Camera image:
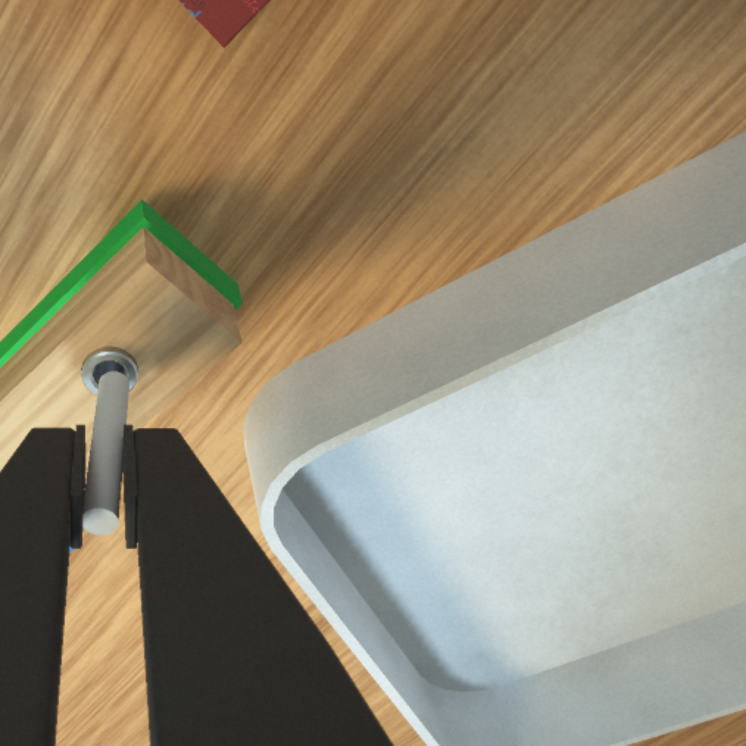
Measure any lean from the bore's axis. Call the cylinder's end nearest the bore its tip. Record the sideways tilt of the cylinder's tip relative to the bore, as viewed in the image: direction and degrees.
Right, 4°
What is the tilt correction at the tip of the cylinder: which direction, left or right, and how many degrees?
Left, 4°
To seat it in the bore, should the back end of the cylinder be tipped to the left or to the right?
right
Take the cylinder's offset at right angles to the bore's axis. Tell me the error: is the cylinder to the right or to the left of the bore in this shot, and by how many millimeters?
To the right, 0.8 millimeters
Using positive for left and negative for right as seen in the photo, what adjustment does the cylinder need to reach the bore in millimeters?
+0.8 mm
